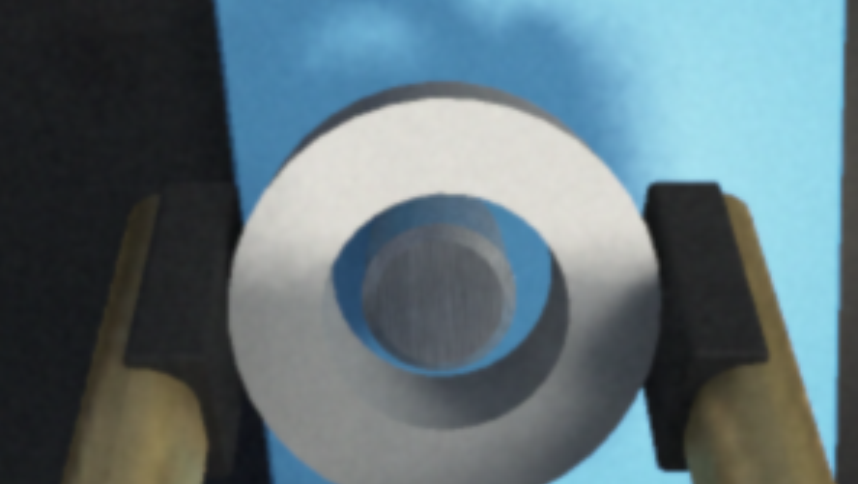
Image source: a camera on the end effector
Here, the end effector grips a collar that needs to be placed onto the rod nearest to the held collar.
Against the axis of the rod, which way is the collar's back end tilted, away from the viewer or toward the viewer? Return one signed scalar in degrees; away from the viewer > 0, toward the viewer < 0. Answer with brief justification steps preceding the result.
Leading end at (441, 272)
10 mm back along its center line: (444, 298)
If it were straight, that would be at (444, 299)
The difference has a component of 1.1 px toward the viewer
At about 8.99 px/mm, that's 1.1 / 8.99 = 0.1 mm
Its back end leans asin(0.1 / 10) = 1° that way, so its leading end points away from the viewer
Answer: -1

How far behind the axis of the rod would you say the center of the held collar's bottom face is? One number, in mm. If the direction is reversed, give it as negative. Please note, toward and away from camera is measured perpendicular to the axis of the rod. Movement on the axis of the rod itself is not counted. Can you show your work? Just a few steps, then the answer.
Leading end at (441, 272), rod at (439, 302)
Gap along the axis ≈ 28.8 mm
Pushed straight on, it lands at (436, 213)
Its miss has a component of 89.3 px toward the viewer
Scale that way ≈ 6.85 px/mm
Offset = 89.3 / 6.85 = 13.0 mm
Answer: -13.0
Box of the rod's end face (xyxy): [375, 241, 503, 363]
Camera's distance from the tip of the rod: 16.2 cm
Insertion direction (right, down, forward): [-0.03, -0.26, 0.97]
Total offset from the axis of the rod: 13.1 mm
